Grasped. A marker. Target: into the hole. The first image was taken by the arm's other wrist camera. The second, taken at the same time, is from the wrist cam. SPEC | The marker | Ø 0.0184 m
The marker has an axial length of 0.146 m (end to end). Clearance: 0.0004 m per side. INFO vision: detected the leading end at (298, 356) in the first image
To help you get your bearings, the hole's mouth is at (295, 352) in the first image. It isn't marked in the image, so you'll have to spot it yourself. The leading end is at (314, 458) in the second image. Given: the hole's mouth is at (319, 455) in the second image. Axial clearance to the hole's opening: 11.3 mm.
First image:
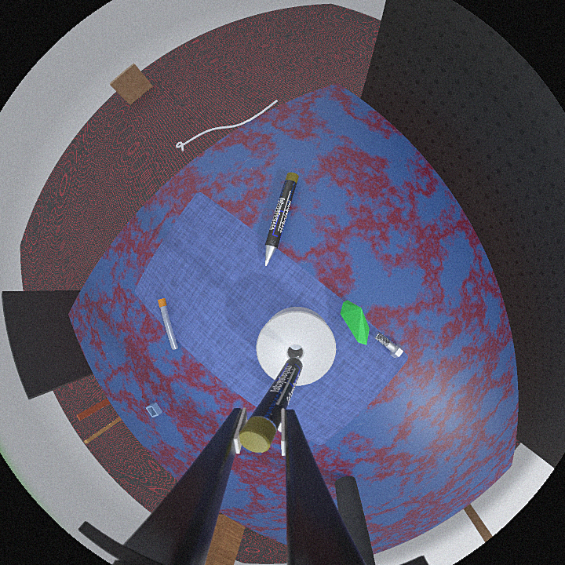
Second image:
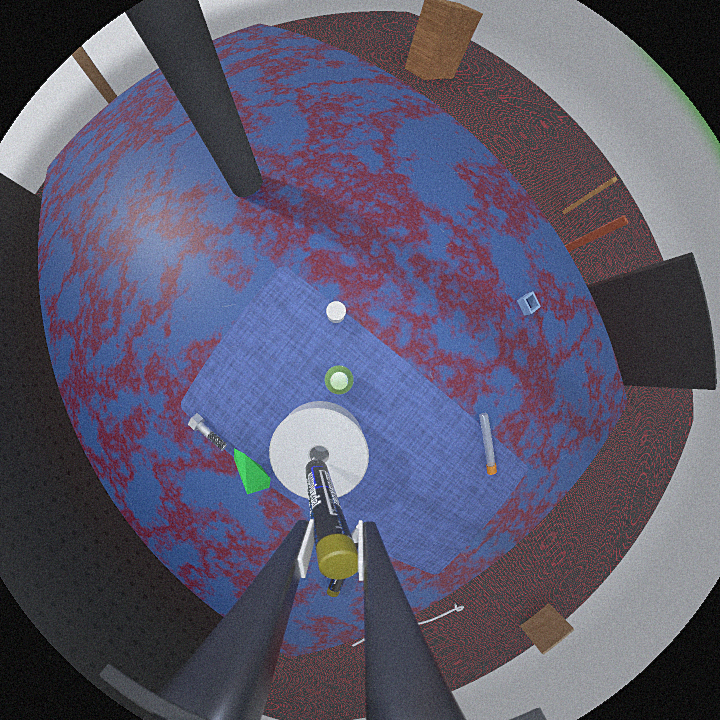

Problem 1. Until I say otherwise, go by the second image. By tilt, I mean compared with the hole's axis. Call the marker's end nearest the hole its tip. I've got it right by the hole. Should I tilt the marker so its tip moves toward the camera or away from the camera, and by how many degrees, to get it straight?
Tip toward the camera, 2°

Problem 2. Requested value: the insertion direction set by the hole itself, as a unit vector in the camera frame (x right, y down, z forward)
[-0.09, 0.02, 1.00]

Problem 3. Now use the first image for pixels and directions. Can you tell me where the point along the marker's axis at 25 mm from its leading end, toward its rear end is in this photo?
(294, 364)

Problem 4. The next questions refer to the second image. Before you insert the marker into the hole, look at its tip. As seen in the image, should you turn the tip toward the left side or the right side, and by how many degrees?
The right side, 8 degrees

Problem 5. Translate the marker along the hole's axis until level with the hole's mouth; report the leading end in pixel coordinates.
(315, 454)

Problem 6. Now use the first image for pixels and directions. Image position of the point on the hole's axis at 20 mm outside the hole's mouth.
(294, 358)

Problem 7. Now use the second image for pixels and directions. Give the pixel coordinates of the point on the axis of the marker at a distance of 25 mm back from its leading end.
(316, 468)

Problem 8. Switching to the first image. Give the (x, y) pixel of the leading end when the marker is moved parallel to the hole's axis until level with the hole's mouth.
(298, 353)

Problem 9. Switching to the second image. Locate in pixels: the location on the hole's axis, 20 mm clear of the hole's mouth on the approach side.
(317, 463)

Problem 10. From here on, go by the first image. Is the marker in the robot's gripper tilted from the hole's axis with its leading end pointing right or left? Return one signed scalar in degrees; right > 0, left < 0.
9
